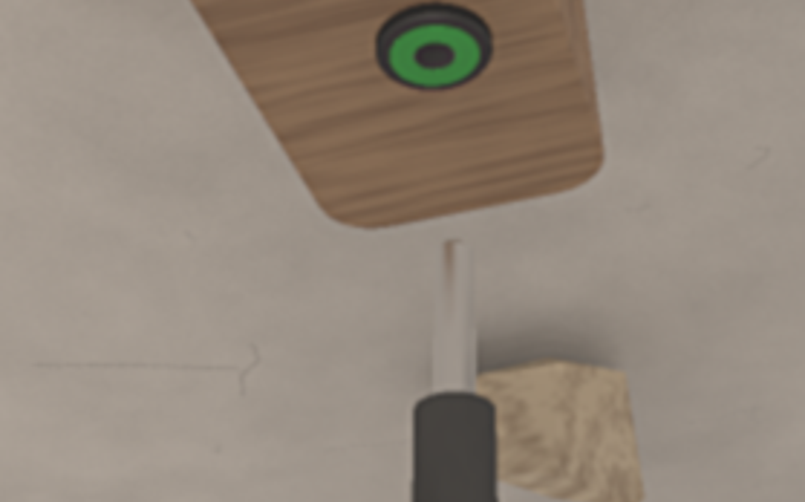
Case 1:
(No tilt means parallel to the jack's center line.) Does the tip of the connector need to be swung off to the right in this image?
No.
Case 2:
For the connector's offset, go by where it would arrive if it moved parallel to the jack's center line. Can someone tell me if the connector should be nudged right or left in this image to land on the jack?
It should be nudged left.
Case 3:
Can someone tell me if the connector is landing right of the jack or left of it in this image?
It's landing right of it.
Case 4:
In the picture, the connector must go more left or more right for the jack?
More left
